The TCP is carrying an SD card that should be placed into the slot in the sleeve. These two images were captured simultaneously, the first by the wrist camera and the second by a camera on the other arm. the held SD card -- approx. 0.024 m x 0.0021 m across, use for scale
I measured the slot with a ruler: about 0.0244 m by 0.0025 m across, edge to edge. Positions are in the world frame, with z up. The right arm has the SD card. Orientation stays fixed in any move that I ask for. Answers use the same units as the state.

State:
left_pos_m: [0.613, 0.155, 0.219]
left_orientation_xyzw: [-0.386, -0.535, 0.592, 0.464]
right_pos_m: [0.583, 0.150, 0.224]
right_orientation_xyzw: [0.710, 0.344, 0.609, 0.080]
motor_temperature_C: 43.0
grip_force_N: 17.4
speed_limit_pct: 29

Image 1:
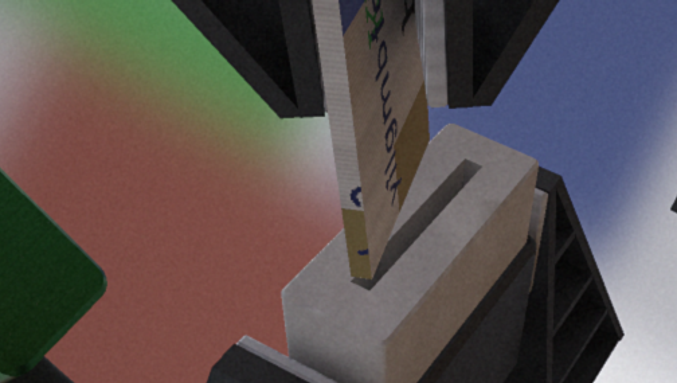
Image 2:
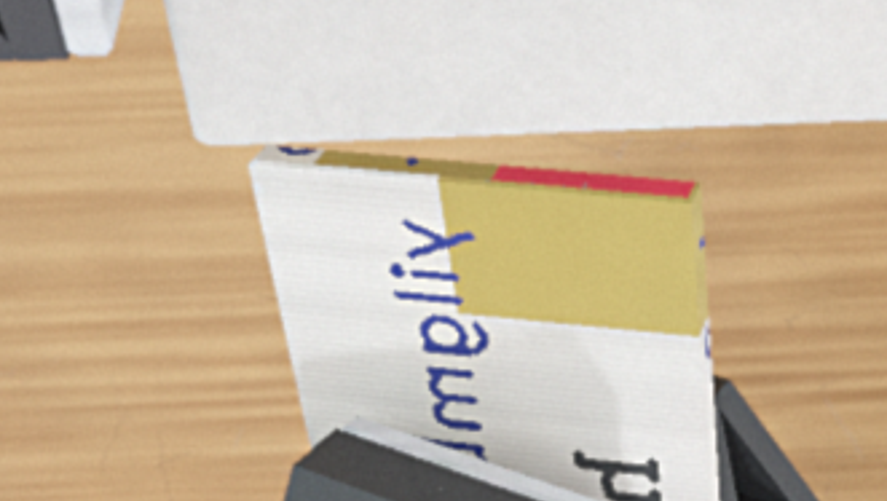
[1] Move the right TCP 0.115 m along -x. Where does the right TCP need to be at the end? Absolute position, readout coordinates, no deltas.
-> [0.468, 0.150, 0.224]
